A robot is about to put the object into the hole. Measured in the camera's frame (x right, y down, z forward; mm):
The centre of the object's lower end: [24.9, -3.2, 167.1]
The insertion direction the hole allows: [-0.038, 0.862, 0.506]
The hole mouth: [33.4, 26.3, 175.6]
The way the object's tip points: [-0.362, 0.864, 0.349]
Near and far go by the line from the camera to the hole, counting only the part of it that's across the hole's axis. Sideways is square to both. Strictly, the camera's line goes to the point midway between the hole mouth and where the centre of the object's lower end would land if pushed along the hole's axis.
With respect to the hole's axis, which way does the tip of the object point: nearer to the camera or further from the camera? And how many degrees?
12.5° nearer

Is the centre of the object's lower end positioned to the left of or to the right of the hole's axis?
left

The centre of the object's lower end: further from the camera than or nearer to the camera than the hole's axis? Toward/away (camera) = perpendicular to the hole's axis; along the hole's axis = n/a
further

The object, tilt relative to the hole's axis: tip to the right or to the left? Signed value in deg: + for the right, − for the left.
-16.7
